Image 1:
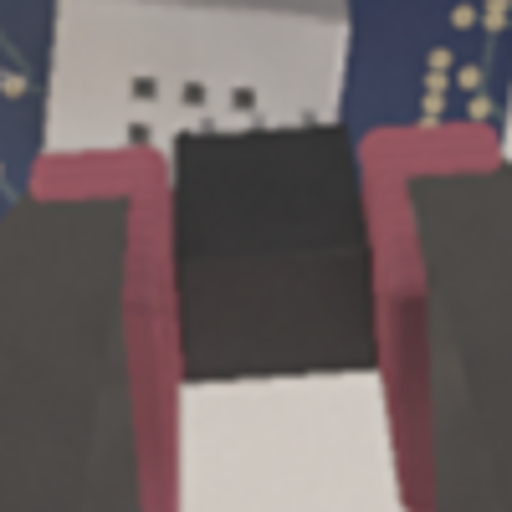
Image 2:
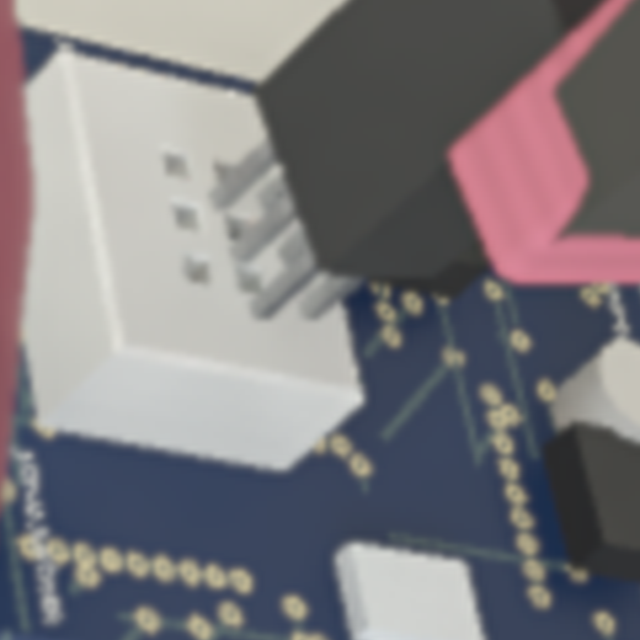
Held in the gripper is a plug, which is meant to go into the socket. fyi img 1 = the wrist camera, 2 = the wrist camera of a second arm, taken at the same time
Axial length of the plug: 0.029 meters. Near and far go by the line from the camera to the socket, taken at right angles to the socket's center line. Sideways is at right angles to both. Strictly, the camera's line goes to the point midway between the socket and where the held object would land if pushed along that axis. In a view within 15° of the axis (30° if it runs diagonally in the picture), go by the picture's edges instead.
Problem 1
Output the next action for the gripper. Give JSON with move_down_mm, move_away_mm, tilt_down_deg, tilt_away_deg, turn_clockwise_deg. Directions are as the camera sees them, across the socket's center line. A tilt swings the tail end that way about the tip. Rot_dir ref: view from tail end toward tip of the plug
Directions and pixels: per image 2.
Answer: {"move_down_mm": -3.3, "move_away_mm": 3.4, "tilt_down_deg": -1, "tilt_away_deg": 0, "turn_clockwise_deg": 11}

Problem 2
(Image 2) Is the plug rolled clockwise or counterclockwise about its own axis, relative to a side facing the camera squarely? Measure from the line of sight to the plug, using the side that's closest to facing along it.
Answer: Clockwise
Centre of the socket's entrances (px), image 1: x=191, y=117
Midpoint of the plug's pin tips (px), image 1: x=259, y=145
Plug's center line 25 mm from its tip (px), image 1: x=274, y=290
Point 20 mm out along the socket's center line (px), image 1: x=190, y=228
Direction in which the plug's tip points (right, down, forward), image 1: [-0.01, -0.37, 0.93]
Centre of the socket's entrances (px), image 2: x=214, y=221
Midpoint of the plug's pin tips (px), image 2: x=262, y=256
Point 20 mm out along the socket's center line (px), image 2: x=417, y=20
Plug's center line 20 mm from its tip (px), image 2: x=478, y=58
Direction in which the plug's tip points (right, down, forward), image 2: [-0.56, 0.56, 0.61]
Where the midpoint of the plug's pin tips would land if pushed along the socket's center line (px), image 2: x=226, y=291
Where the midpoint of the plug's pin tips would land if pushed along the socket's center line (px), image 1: x=258, y=126

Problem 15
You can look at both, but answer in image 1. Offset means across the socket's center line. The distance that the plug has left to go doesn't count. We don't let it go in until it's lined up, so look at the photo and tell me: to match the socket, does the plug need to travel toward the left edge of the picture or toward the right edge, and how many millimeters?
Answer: Toward the left edge, 4.6 mm
